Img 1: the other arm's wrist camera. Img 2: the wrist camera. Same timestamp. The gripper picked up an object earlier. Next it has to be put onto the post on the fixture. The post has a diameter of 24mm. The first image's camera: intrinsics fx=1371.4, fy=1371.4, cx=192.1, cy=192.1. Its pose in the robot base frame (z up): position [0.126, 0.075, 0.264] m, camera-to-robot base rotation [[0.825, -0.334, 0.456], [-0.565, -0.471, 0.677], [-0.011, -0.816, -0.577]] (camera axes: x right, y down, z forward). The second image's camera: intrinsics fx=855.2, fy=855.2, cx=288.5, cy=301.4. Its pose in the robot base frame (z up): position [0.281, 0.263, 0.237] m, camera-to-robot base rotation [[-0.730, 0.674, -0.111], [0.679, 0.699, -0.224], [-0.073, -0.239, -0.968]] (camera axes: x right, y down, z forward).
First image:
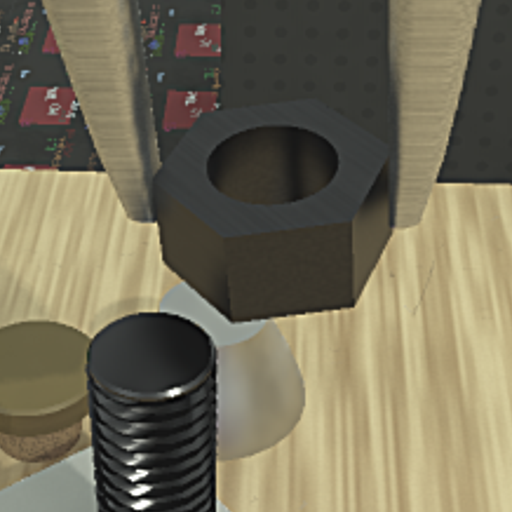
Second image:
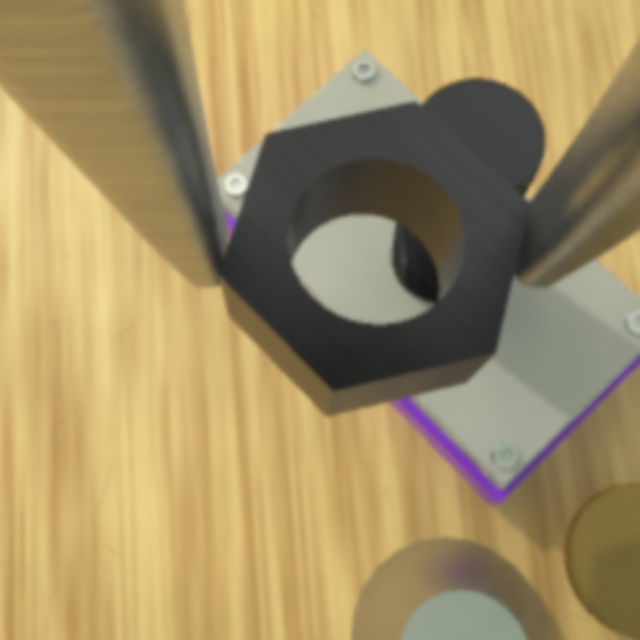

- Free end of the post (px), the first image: [150, 351]
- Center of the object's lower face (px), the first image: [278, 248]
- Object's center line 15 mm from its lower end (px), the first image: [273, 187]
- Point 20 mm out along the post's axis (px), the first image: [147, 263]
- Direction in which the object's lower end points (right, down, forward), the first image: [0.09, 0.79, 0.61]
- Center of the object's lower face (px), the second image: [363, 284]
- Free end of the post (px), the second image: [478, 137]
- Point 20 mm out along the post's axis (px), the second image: [497, 79]
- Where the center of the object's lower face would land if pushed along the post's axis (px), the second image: [363, 292]
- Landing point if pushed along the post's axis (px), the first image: [277, 267]
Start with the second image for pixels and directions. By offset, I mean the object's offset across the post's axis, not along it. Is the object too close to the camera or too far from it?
Too close
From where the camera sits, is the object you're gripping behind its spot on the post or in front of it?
In front
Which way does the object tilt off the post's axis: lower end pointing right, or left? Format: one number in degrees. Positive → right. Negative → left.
-3
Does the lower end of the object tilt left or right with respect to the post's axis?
Left
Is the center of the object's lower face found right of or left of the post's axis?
Left
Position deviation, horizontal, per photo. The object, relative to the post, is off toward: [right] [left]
Left
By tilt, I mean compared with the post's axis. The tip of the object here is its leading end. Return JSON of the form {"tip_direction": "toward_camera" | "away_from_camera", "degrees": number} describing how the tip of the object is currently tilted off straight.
{"tip_direction": "toward_camera", "degrees": 4}
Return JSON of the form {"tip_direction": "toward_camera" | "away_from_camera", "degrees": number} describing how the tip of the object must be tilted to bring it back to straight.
{"tip_direction": "away_from_camera", "degrees": 4}
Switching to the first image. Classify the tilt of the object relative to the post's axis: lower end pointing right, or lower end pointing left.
Right
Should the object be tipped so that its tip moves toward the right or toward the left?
Its tip should move toward the left.
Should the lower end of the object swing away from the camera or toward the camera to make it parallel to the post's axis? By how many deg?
3° toward
